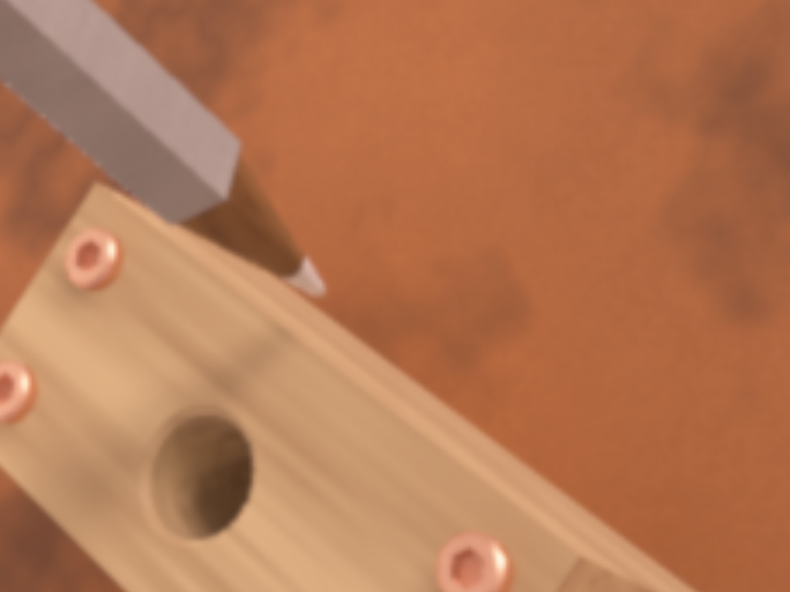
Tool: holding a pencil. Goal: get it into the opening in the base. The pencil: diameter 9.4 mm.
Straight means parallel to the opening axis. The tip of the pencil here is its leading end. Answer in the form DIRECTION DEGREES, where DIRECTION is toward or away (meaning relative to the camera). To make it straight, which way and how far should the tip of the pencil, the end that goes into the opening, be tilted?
toward 3
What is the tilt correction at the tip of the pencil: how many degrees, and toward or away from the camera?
3° toward the camera
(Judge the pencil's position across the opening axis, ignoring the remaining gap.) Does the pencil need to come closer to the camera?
No.
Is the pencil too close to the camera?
Yes.
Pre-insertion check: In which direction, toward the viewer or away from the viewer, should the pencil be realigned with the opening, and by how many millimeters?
Away from the viewer, 5.1 mm
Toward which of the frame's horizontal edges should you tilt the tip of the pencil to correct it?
Toward the top edge
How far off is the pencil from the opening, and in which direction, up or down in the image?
17.7 mm up
